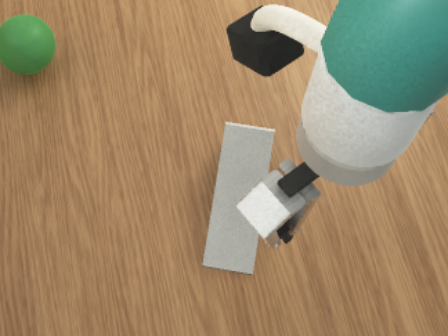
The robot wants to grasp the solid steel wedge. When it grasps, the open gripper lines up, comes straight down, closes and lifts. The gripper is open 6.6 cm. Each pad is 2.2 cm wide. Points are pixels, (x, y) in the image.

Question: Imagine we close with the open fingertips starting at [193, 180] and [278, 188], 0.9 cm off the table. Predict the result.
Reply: It's held firmly, and lifts cleanly.
